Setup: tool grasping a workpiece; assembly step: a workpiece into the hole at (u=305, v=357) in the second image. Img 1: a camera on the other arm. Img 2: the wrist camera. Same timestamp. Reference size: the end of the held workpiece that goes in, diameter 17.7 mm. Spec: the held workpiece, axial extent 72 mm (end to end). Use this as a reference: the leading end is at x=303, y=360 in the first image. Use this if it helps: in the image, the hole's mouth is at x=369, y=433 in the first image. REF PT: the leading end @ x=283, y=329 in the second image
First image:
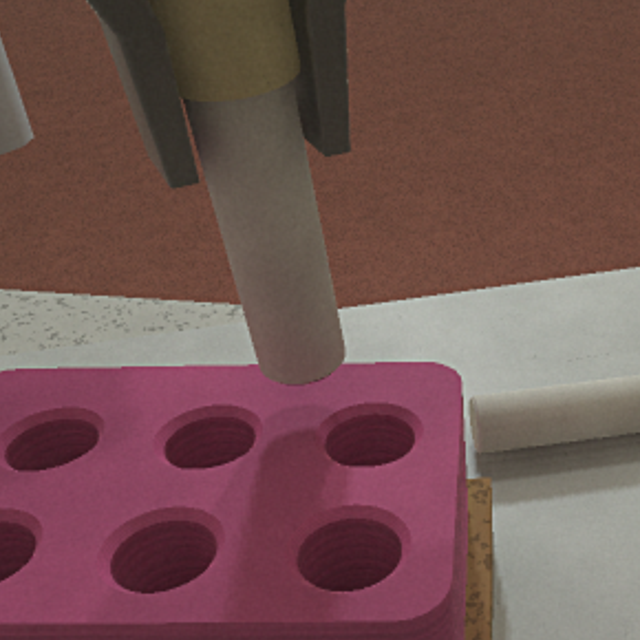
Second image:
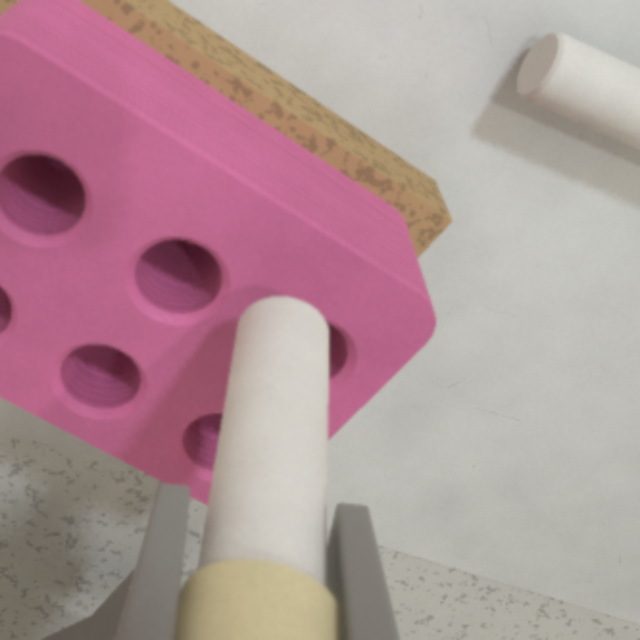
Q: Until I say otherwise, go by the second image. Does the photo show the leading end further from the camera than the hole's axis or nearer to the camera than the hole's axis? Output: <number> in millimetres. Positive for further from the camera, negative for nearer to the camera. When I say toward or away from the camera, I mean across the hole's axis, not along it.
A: -16.0

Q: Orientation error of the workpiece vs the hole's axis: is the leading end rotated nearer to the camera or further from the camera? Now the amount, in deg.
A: 3 deg nearer

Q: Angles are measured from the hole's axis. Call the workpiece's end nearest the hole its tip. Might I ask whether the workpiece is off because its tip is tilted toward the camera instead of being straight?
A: Yes

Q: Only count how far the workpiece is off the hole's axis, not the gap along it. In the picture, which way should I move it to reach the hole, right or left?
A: right

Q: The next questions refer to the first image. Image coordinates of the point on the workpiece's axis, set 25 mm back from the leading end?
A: x=277, y=251

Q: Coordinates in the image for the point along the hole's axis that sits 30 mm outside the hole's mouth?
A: x=351, y=300

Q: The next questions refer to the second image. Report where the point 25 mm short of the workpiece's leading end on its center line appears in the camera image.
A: x=274, y=427

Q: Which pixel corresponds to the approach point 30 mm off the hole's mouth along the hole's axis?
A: x=312, y=463

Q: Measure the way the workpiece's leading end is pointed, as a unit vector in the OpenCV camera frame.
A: [0.13, -0.49, 0.86]

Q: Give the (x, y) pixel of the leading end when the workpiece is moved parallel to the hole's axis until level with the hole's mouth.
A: x=282, y=296

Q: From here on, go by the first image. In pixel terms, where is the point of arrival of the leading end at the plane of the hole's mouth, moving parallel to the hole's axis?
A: x=311, y=406

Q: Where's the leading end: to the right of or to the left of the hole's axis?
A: Left

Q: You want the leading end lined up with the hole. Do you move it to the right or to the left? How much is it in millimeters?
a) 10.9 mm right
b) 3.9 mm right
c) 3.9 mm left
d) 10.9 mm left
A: a

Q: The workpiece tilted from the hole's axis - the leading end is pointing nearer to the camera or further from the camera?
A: Further

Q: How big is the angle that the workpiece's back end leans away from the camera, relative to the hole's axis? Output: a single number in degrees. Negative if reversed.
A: -5
